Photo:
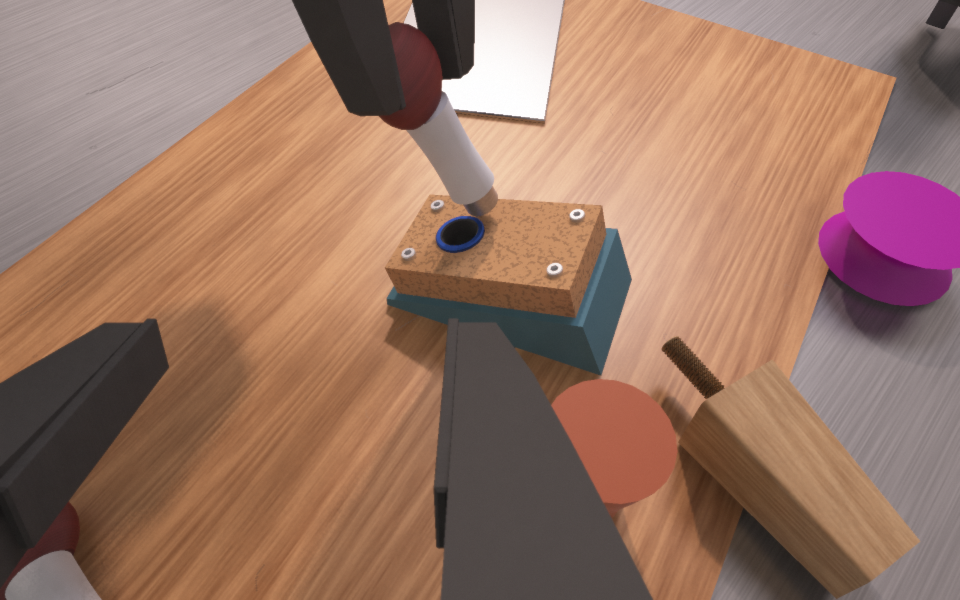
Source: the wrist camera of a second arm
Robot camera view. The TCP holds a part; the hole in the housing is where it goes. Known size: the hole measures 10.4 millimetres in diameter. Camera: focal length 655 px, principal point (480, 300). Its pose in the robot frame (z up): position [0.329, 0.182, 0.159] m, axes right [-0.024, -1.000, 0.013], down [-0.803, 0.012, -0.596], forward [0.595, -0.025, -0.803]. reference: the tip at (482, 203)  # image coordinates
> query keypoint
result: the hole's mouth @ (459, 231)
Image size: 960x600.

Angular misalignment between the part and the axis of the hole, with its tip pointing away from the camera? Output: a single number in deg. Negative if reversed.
1

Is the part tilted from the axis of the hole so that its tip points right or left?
right

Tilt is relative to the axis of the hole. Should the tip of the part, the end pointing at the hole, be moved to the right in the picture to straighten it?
No

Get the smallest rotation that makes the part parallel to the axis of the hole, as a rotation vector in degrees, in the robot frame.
[11, 3, -2]

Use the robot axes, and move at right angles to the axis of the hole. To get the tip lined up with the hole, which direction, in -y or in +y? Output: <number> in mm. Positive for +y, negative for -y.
7.7

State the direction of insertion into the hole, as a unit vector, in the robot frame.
[-0.11, -0.25, -0.96]

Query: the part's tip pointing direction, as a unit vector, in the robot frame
[-0.04, -0.43, -0.90]

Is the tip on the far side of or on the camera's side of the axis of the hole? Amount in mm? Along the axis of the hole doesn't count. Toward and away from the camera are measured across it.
far side, 4.6 mm

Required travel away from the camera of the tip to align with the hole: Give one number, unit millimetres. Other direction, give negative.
-4.6

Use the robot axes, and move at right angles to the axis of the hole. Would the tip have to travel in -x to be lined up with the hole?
yes
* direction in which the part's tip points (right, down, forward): [0.42, 0.57, 0.71]
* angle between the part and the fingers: 26 degrees
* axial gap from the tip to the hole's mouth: 3.2 mm
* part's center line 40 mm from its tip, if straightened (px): (443, 77)
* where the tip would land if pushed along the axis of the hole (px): (485, 212)
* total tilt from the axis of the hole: 11 degrees
